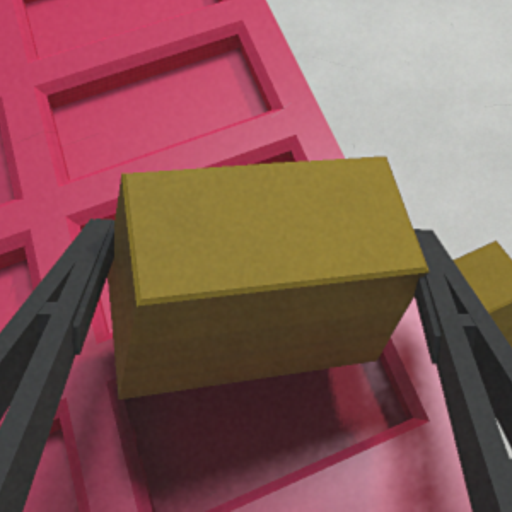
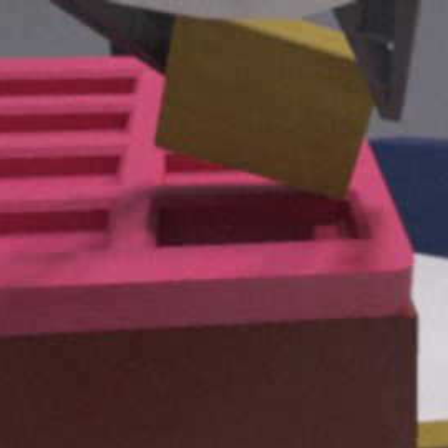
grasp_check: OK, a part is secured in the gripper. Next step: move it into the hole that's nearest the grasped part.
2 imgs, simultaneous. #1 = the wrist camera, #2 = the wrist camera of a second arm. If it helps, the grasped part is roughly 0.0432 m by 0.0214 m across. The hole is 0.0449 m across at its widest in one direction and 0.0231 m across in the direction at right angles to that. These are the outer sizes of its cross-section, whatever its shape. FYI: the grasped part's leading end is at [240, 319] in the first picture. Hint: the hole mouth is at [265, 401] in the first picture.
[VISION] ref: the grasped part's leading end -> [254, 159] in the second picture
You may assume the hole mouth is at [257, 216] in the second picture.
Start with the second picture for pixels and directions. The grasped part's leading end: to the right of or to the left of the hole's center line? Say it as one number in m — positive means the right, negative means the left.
0.000

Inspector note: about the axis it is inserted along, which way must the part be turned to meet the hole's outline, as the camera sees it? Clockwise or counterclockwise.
counterclockwise

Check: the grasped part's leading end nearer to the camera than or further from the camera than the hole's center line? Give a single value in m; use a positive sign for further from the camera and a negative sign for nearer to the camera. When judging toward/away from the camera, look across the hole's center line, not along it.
0.011

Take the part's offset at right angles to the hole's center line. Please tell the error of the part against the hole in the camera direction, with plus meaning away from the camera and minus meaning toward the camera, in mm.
+11 mm

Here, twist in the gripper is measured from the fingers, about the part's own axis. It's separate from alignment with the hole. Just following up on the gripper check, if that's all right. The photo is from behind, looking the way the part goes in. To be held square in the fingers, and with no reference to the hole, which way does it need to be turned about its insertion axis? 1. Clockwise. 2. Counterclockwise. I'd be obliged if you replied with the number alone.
1
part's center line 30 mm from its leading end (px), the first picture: [275, 221]
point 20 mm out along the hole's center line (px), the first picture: [257, 359]
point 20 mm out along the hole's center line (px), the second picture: [253, 129]
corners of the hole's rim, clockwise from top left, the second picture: [158, 199], [349, 192], [363, 235], [154, 243]
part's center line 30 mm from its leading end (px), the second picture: [287, 26]
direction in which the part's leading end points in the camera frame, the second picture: [-0.29, 0.80, 0.52]
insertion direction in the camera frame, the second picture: [-0.02, 0.81, 0.59]
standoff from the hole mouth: 0.009 m
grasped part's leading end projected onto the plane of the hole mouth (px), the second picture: [256, 196]
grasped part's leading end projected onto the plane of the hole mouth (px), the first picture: [244, 338]
